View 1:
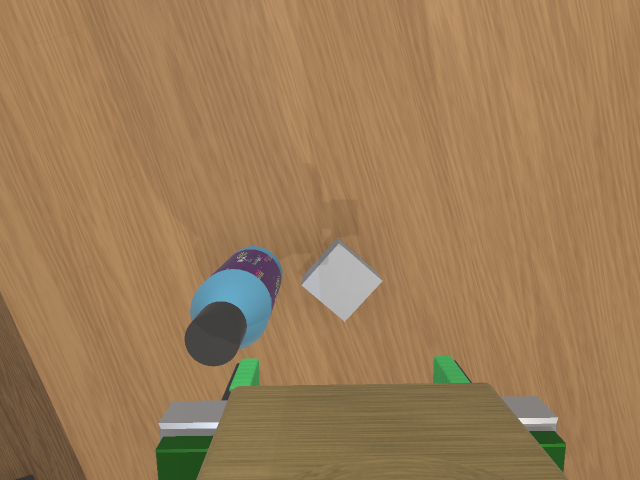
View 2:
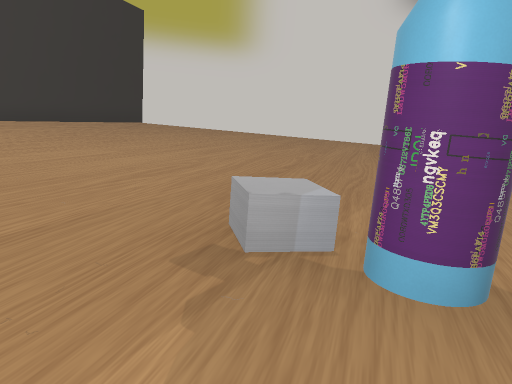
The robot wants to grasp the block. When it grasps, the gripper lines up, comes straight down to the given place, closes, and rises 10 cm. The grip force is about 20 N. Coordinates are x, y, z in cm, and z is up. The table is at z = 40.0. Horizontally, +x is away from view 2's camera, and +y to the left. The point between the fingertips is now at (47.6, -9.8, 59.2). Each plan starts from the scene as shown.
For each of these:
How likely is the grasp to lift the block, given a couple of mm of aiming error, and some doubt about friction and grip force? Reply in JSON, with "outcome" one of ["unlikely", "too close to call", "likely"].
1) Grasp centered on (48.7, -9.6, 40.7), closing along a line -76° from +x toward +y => {"outcome": "likely"}
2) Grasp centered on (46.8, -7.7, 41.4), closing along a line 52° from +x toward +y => {"outcome": "unlikely"}
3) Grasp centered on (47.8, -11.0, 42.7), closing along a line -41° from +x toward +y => {"outcome": "unlikely"}
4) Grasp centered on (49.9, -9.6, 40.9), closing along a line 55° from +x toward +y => {"outcome": "unlikely"}
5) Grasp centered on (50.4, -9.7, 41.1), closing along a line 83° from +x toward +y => {"outcome": "likely"}
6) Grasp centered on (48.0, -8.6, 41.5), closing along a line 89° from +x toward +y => {"outcome": "unlikely"}
